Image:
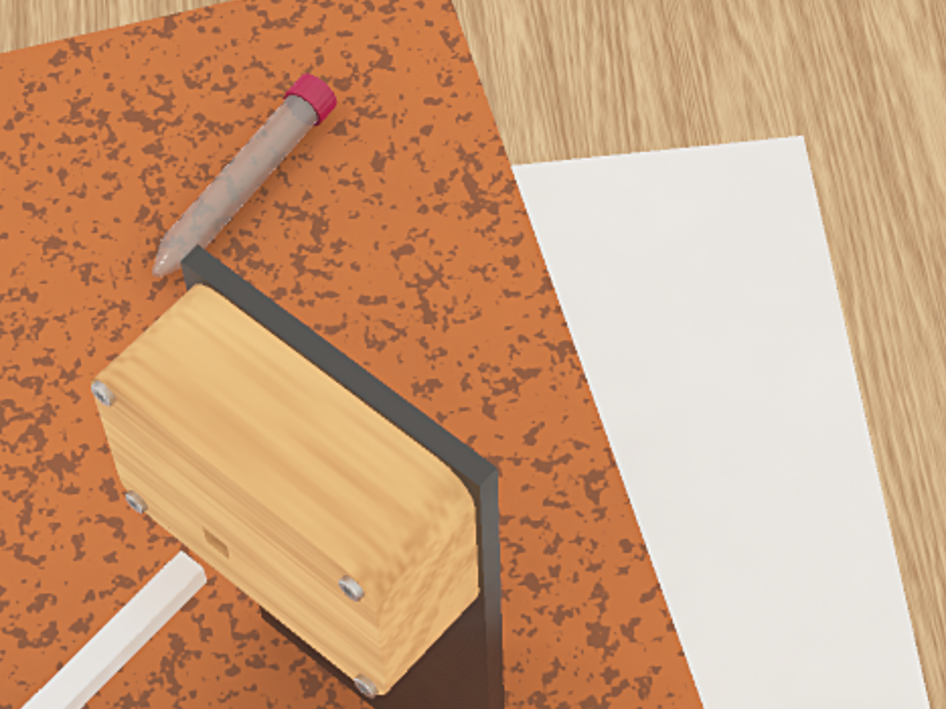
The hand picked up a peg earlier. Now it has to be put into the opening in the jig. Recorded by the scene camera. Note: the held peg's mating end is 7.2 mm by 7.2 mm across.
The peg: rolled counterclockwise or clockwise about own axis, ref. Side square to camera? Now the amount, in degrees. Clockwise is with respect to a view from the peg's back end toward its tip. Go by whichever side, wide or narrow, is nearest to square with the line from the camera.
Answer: Unclear from this view: somewhere between 2° clockwise and 28° counterclockwise. A closer look or another angle would help.

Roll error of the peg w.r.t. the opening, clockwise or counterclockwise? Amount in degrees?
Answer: Can't tell exactly from this view: somewhere between 25° clockwise and 4° counterclockwise. A closer look or another angle would help.

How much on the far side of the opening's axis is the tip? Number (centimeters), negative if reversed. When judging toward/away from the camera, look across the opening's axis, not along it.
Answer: +0.01

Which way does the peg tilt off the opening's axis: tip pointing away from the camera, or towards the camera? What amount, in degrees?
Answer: 0°

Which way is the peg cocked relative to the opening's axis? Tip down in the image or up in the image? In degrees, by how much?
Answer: 0°
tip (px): (193, 566)
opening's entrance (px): (216, 543)
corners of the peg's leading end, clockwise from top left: (180, 549), (203, 568), (207, 582), (184, 564)
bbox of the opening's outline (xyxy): [202, 526, 230, 560]
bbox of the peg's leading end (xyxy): [180, 549, 207, 582]
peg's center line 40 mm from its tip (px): (66, 693)
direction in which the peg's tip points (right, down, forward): [0.64, -0.67, 0.38]
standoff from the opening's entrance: 0.73 cm
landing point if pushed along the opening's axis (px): (216, 543)
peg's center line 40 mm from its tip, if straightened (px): (65, 692)
